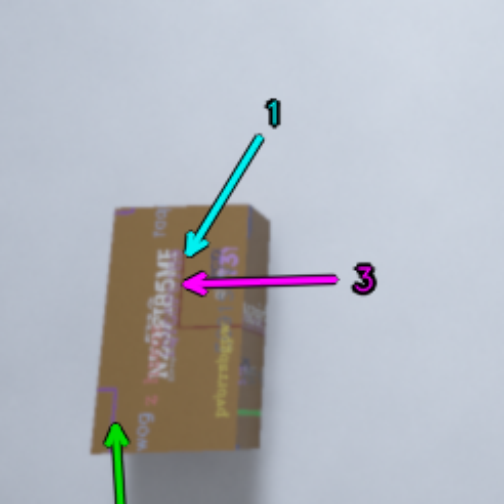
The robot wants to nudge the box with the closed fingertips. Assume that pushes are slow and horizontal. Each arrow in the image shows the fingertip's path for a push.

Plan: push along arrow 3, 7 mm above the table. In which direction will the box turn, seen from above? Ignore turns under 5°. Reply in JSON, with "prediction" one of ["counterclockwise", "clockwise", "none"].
{"prediction": "counterclockwise"}
